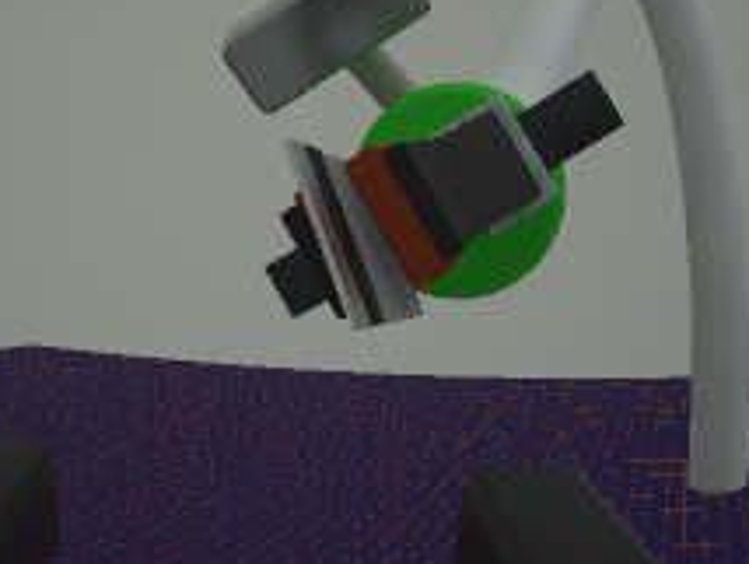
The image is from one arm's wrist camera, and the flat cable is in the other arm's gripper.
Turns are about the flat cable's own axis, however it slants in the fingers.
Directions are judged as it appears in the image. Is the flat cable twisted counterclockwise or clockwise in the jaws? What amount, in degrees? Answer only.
clockwise, 7°
